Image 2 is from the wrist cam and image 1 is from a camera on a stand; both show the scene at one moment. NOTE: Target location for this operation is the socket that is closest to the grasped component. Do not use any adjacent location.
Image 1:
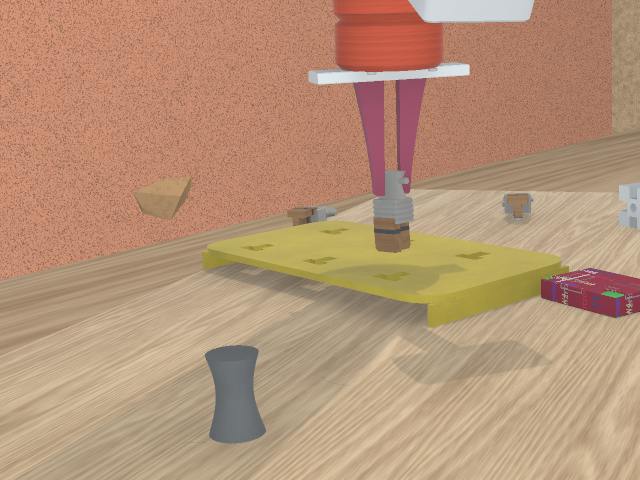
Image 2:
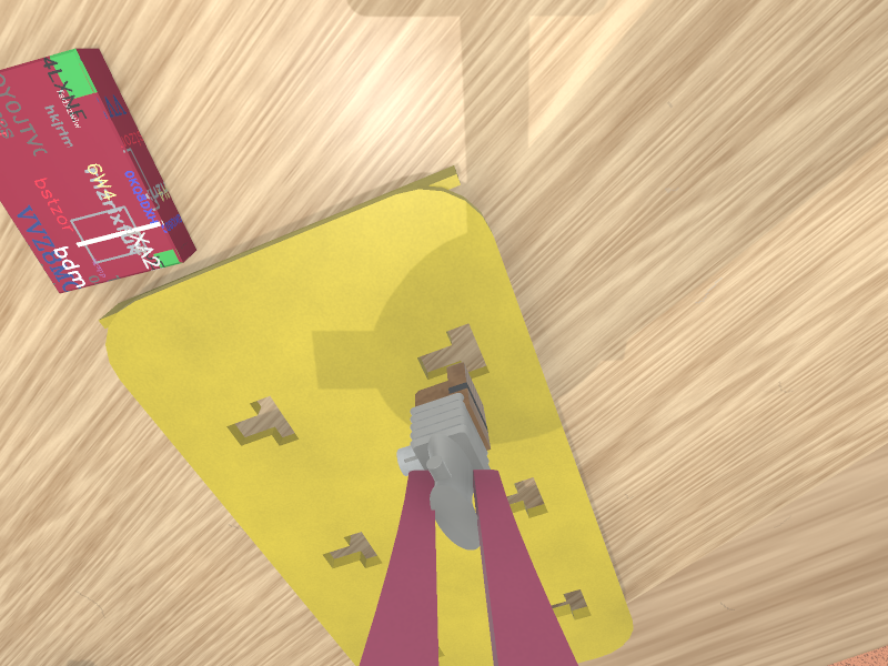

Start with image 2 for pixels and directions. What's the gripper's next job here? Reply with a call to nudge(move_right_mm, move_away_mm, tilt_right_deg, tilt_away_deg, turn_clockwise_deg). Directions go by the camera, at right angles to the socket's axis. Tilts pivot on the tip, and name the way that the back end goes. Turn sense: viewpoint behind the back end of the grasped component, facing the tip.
nudge(2.1, -1.4, 0, -4, 0)
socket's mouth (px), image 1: (395, 275)
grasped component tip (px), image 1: (396, 250)
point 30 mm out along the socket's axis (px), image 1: (392, 222)
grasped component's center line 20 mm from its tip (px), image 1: (393, 214)
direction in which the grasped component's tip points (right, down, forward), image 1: [0.08, 0.99, 0.14]
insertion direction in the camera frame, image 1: [0.06, 0.98, 0.20]
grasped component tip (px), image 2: (446, 389)
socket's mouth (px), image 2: (450, 358)
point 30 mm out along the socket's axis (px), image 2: (456, 420)
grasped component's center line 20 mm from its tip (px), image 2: (450, 439)
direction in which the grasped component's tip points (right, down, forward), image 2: [-0.05, -0.53, 0.85]
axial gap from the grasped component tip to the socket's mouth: 14.1 mm
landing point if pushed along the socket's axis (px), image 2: (444, 363)
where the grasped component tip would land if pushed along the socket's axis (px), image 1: (397, 274)
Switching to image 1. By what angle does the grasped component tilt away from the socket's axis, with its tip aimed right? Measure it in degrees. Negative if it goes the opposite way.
2
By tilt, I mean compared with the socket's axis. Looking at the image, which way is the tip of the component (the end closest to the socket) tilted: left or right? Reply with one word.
right
